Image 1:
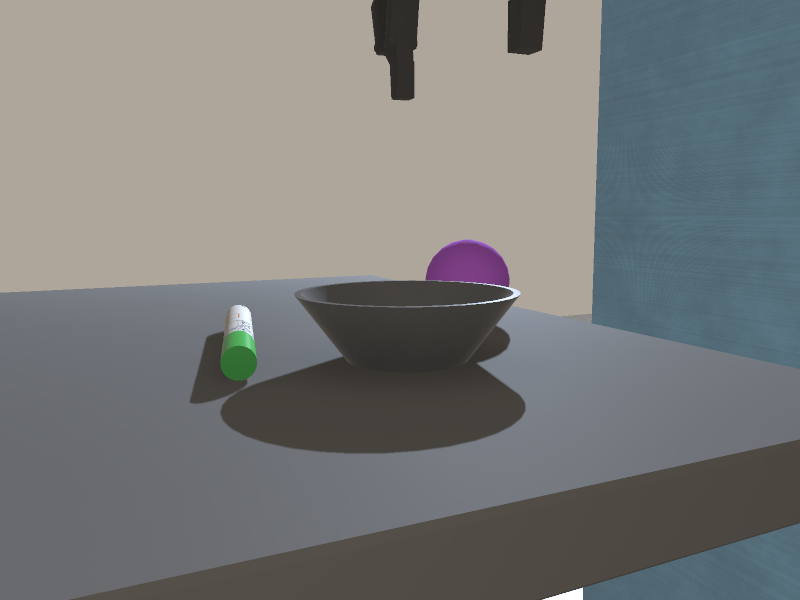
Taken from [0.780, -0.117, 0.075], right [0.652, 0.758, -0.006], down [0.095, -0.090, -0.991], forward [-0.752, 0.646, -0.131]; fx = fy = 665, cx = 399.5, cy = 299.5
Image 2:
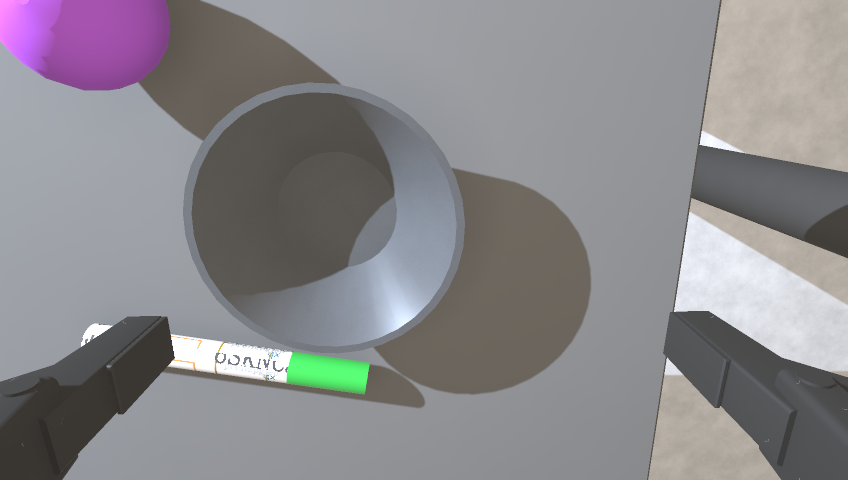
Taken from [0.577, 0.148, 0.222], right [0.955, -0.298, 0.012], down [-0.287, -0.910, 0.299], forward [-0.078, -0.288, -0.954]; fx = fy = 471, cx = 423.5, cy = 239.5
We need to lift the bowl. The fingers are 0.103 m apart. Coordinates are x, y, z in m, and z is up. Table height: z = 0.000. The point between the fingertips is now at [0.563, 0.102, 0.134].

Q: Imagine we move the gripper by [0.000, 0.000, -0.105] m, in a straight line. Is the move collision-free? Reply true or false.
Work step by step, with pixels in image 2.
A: Path of the gripper's tip: [420, 334] to [419, 212]
Height above the table: 0.134 m to 0.029 m
Nothing is in the way.
Answer: true

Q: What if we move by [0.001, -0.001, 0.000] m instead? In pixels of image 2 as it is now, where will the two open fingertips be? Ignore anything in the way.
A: [176, 338] and [670, 333]

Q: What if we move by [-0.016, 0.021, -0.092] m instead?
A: [229, 181] and [497, 180]

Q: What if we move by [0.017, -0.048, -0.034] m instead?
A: [352, 401] and [689, 397]
